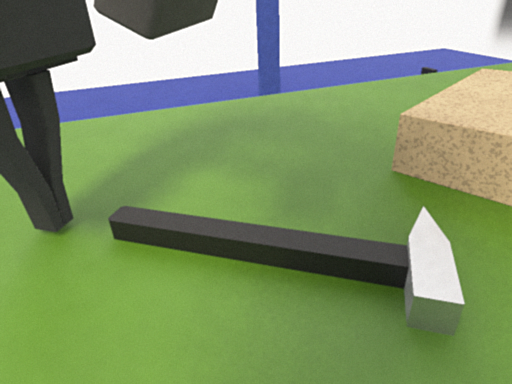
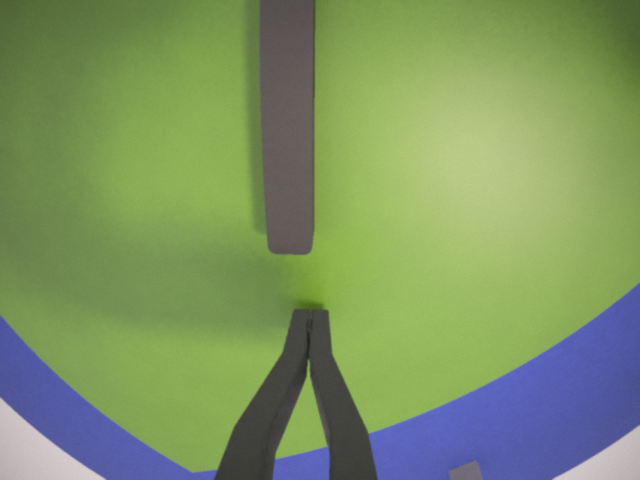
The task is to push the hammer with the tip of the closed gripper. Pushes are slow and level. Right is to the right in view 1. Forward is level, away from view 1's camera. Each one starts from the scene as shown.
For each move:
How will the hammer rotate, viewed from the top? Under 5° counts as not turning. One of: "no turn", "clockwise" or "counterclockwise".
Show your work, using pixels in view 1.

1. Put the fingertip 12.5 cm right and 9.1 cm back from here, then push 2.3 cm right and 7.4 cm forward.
Center of mass: (400, 265)
Path: (221, 322) to (264, 230)
Looking along the push, its line passes 8.2 cm left of the center of mass.
Pushing on the left turns it clockwise.
Answer: clockwise

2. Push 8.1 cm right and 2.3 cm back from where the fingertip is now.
Center of mass: (400, 265)
Path: (54, 223) to (162, 239)
Looking along the push, its line passes 0.1 cm right of the center of mass.
That leaves almost no lever to turn it.
Answer: no turn

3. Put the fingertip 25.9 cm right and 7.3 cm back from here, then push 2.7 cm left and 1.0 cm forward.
Center of mass: (400, 265)
Path: (483, 287) to (423, 275)
Looking along the push, its line passes 0.2 cm right of the center of mass.
That leaves almost no lever to turn it.
Answer: no turn
